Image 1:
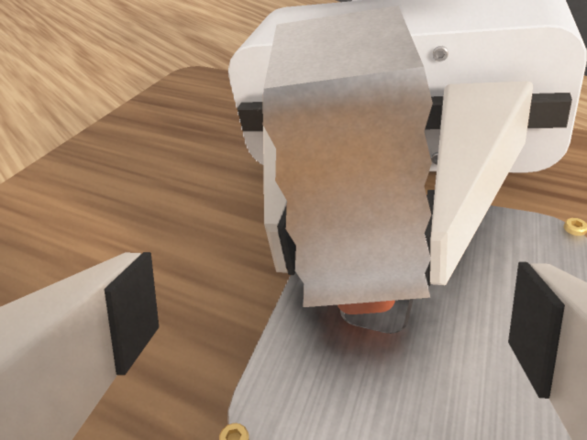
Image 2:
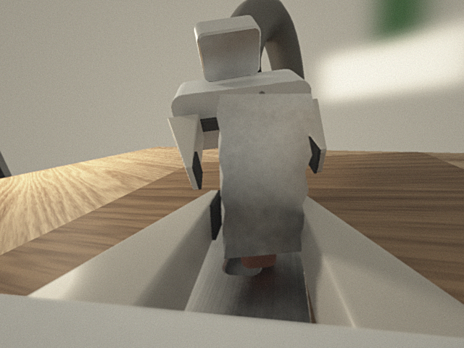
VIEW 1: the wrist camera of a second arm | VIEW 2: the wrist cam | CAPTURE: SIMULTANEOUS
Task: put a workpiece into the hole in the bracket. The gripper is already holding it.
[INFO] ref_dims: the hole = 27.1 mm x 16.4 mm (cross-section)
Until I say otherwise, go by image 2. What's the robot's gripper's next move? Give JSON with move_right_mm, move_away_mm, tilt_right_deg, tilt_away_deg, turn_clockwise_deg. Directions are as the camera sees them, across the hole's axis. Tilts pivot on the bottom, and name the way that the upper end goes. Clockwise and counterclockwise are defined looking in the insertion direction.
{"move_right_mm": -4.9, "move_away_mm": 1.2, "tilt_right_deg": -6, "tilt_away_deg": 1, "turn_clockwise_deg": 17}

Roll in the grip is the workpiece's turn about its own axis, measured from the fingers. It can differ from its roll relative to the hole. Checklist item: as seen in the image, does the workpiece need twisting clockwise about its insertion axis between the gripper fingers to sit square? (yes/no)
Yes

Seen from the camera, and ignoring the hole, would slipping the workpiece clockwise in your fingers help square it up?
Yes

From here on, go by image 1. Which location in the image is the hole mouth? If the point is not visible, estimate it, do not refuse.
(381, 289)

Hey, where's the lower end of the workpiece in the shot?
(363, 280)

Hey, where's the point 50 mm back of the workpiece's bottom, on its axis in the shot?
(347, 123)

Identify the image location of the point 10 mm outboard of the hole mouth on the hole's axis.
(383, 264)

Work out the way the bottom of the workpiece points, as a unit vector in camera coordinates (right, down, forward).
[0.16, 0.77, 0.61]

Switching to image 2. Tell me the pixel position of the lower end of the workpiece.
(255, 249)

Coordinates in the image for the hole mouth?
(245, 252)

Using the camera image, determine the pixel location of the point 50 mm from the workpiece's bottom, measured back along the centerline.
(255, 146)

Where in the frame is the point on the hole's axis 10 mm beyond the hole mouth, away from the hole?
(242, 235)

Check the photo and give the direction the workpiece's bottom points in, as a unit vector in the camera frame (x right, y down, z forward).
[0.02, 0.95, 0.30]

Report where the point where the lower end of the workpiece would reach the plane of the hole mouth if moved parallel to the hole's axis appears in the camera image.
(255, 253)

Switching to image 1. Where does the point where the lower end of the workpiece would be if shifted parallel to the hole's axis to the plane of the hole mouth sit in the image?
(363, 285)

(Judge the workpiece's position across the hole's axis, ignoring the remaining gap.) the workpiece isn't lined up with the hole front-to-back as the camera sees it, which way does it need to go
forward, toward the camera

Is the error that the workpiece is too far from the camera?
Yes
